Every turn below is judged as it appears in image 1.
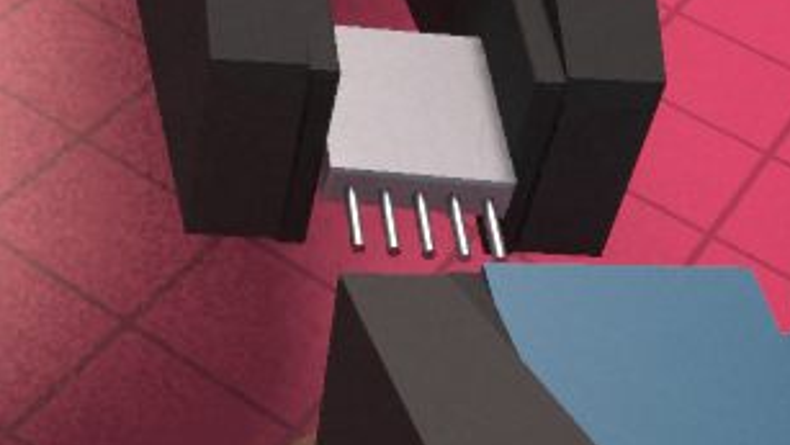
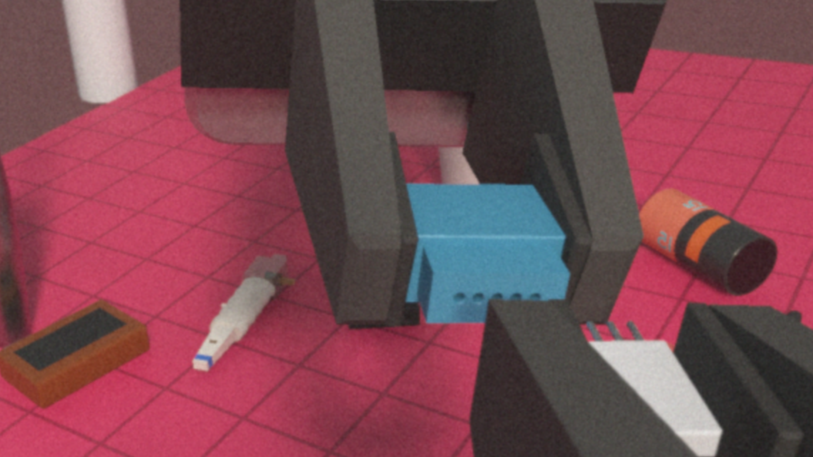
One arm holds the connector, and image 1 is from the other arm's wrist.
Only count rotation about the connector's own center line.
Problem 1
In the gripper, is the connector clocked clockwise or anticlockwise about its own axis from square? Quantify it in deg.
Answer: 3 degrees clockwise
